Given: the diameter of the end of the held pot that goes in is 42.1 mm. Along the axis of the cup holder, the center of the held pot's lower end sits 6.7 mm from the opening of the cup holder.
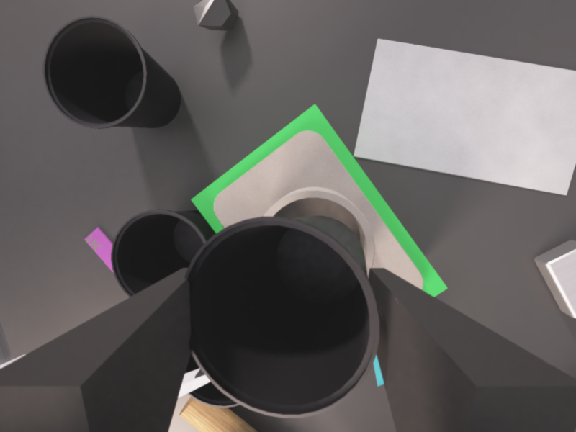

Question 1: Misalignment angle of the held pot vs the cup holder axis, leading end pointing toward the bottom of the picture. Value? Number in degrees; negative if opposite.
0
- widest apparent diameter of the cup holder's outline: 106 px
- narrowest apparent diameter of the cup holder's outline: 103 px
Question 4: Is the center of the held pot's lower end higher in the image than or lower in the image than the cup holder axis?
lower
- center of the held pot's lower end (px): [318, 261]
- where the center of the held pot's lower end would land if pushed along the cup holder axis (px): [318, 257]
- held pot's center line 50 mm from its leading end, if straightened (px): [319, 298]
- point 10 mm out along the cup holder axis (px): [313, 255]
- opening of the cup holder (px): [313, 250]
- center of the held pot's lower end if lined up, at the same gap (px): [313, 253]
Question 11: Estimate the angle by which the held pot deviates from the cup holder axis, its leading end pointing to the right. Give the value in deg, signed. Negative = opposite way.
+11
